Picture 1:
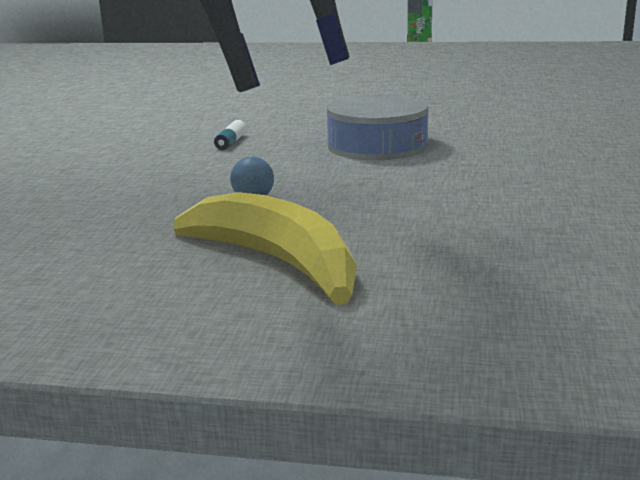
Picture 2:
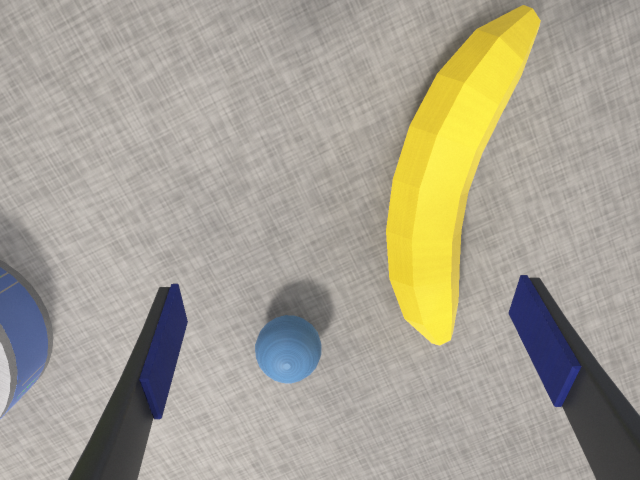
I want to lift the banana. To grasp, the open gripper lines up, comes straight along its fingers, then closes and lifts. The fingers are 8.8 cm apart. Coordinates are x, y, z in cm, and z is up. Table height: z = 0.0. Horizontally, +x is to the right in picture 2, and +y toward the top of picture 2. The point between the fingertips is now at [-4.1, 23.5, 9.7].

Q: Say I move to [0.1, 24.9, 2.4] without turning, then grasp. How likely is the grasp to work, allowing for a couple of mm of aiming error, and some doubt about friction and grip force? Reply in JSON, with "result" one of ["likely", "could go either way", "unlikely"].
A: {"result": "could go either way"}

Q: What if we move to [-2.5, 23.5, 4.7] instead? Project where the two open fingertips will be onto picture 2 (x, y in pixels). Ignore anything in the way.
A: [260, 247] and [498, 241]

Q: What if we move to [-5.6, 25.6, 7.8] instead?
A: [142, 209] and [443, 202]

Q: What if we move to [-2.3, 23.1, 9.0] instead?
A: [255, 305] and [562, 297]

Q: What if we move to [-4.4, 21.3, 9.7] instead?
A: [179, 376] and [494, 367]
